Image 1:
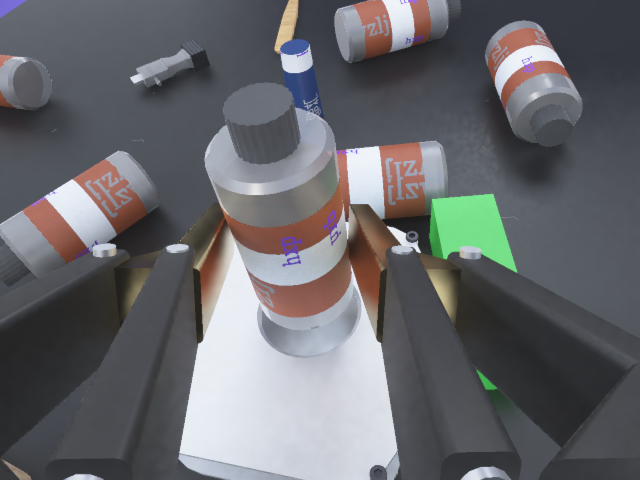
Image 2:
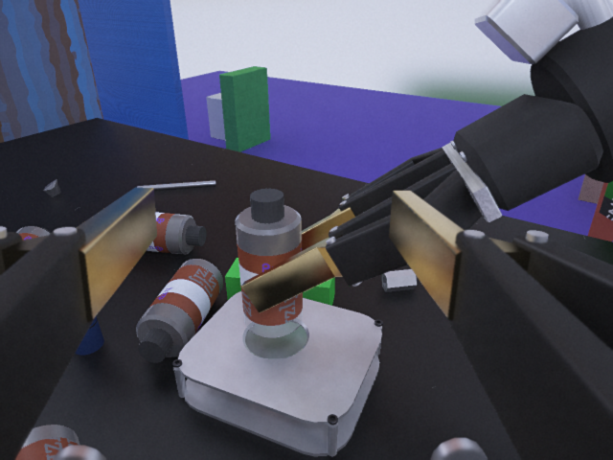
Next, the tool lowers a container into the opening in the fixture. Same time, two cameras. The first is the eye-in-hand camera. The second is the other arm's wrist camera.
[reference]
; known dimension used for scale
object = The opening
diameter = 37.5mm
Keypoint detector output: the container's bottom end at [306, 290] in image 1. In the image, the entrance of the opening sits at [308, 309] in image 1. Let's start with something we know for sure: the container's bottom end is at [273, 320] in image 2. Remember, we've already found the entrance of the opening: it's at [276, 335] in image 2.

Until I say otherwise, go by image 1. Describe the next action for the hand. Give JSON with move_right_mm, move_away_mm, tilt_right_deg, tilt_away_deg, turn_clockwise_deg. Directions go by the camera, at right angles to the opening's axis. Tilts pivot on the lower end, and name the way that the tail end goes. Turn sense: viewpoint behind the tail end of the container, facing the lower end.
{"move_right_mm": -0.9, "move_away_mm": -0.9, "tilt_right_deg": 0, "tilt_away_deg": 0, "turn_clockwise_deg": 0}
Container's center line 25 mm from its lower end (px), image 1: [295, 248]
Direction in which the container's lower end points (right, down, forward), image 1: [0.12, 0.63, 0.76]
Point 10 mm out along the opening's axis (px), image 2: [275, 322]
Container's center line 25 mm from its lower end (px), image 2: [271, 285]
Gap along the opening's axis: 10.9 mm
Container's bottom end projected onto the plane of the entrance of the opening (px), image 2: [274, 334]
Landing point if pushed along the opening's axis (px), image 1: [310, 306]
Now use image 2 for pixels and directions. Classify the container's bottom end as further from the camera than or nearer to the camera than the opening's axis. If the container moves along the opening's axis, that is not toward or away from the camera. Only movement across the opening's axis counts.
Further
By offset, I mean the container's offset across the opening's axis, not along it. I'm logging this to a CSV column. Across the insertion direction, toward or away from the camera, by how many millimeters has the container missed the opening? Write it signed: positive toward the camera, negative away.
-1.0
